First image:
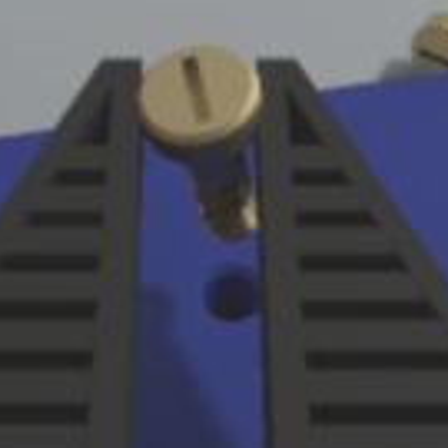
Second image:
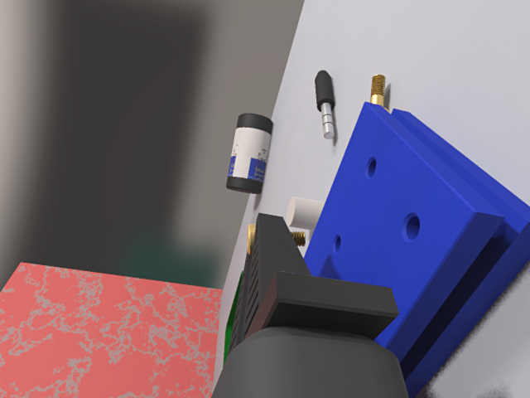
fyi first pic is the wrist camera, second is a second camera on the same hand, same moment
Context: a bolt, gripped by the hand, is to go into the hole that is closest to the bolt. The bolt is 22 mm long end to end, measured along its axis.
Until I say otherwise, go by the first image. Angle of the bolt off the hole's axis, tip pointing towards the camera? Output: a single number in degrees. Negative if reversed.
-5
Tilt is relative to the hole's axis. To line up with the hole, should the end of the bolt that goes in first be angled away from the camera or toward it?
toward
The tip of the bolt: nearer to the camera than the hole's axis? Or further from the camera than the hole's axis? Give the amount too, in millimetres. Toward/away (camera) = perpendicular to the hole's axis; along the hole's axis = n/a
0.0 mm
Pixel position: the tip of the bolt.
[232, 217]
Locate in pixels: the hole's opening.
[230, 292]
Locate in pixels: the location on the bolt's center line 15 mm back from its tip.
[208, 131]
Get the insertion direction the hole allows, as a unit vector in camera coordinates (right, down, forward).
[0.00, 0.74, 0.68]
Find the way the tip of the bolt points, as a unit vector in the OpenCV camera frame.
[0.17, 0.67, 0.72]
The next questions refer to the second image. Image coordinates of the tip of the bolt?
[304, 238]
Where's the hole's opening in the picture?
[336, 244]
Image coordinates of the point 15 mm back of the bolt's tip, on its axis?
[265, 239]
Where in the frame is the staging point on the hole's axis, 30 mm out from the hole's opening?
[261, 231]
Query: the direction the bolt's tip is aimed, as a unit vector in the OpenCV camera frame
[1.00, 0.00, 0.10]
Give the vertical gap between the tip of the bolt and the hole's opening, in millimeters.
13.2
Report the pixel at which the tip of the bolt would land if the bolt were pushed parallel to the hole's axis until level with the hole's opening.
[336, 244]
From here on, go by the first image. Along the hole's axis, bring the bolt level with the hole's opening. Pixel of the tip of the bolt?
[230, 292]
